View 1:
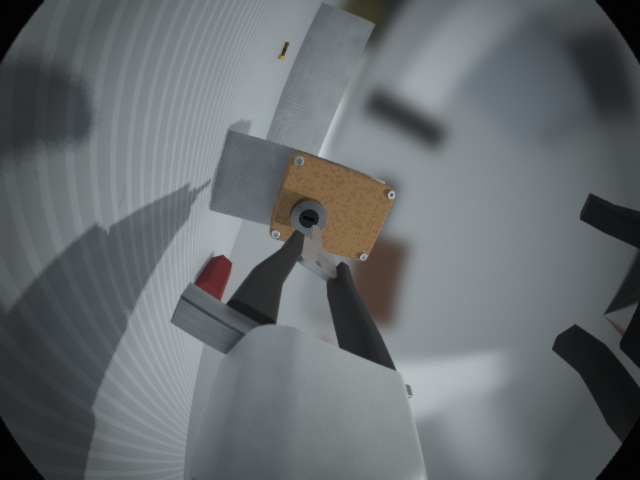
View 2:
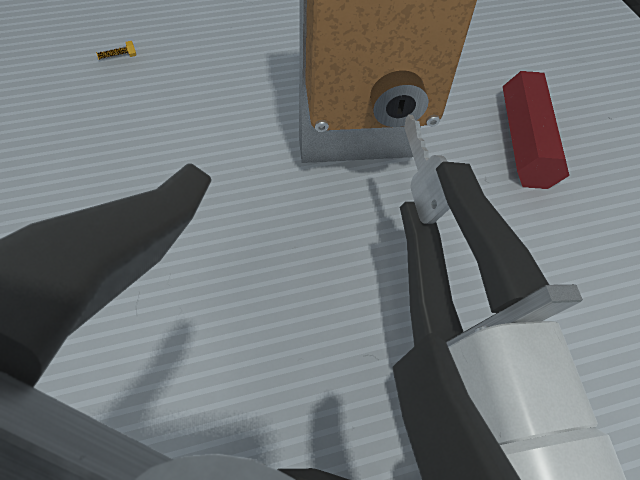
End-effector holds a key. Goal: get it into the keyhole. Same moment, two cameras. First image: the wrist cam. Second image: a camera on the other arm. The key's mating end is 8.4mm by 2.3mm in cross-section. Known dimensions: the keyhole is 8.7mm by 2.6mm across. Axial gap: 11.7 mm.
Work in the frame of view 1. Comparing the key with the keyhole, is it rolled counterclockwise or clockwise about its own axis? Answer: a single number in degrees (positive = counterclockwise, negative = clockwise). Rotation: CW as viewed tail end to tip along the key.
-19

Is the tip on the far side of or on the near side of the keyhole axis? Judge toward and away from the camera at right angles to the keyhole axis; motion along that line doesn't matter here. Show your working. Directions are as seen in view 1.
View 1: tip at [317, 227], keyhole at [308, 218]
View 2: tip at [409, 116], keyhole at [400, 106]
Let g be the gap along the axis, d the offset away from view 1's camera, and s the offset to the right in view 1
s ≈ 3.1 mm
In view 1 it looks 7.5 mm out along the axis: 0.35 g + 0.94 d - 0.03 s = 7.5
In view 2 it looks 5.3 mm out along the axis: 0.7 g - 0.22 d - 0.68 s = 5.3
Solving: g = 11.7 mm, d = 3.7 mm
=> Far side

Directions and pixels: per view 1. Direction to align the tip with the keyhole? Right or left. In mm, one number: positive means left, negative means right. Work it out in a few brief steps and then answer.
Tip at [317, 227], keyhole at [308, 218]
Gap along the axis ≈ 11.7 mm
Pushed straight in, it lands at [314, 221]
Its miss has a component of 4.4 px right
Scale that way ≈ 1.39 px/mm
Offset = 4.4 / 1.39 = 3.2 mm
=> 3.2
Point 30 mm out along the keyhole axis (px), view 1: [314, 235]
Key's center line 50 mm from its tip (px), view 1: [316, 269]
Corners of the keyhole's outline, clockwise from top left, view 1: [303, 215], [315, 218], [314, 222], [302, 218]
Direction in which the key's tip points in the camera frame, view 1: [-0.01, -0.45, 0.89]
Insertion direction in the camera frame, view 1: [-0.16, -0.42, 0.90]
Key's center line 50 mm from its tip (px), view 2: [439, 211]
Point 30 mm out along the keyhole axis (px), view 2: [413, 153]
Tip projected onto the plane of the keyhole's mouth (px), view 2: [404, 99]

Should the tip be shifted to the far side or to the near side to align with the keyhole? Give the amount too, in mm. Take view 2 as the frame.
Far side, 4.1 mm

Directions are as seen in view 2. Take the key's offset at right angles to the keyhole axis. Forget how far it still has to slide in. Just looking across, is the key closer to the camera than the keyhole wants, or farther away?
closer
